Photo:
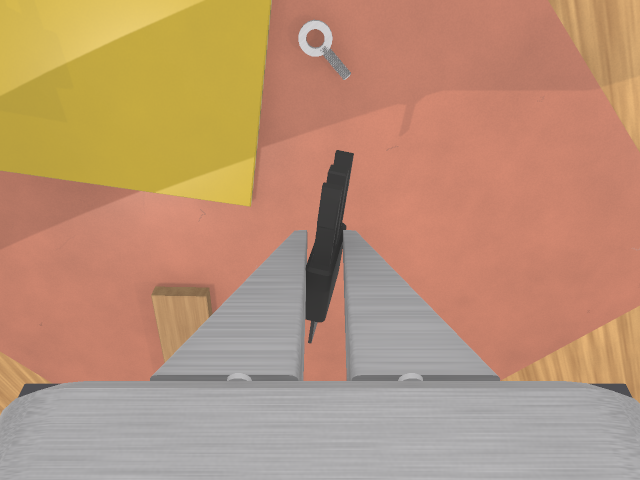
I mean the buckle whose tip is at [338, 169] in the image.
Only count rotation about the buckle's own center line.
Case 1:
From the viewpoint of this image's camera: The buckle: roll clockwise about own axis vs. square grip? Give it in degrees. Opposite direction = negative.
11.9
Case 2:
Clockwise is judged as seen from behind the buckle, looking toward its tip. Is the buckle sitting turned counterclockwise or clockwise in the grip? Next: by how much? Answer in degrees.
11.9 degrees counterclockwise
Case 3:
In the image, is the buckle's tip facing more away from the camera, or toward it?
Toward
